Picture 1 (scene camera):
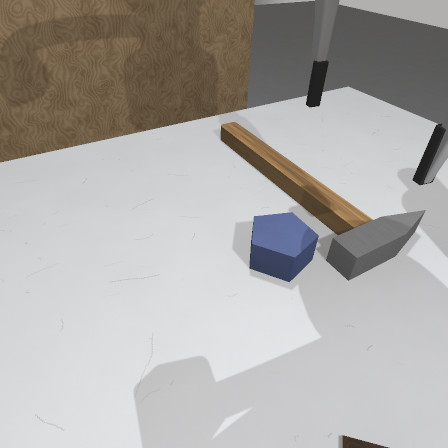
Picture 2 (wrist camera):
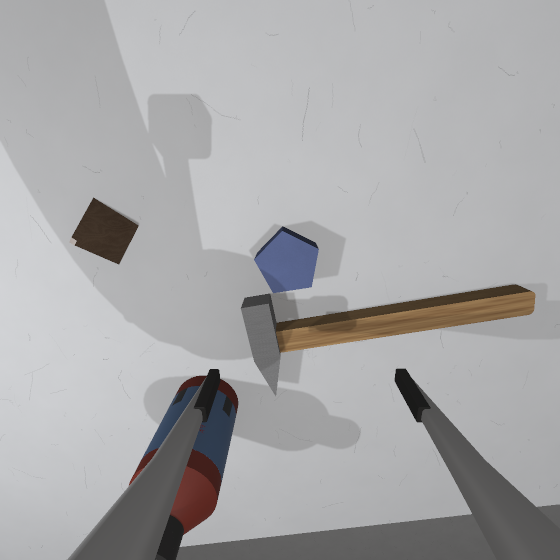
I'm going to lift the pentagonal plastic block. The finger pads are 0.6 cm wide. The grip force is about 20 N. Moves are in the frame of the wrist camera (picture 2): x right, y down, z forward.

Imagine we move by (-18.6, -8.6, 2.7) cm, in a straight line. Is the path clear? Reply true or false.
true

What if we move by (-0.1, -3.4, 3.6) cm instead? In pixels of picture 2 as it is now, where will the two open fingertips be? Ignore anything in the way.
(228, 311) and (373, 309)

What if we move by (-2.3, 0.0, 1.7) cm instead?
(191, 366) and (349, 366)

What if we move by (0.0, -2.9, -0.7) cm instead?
(217, 329) and (399, 327)

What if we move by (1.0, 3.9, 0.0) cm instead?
(236, 440) and (411, 441)

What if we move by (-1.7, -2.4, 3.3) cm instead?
(205, 326) and (352, 325)

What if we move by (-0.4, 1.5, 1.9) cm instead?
(220, 388) and (377, 388)

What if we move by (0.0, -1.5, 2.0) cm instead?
(226, 343) and (382, 342)

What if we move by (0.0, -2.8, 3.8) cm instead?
(230, 320) and (373, 319)
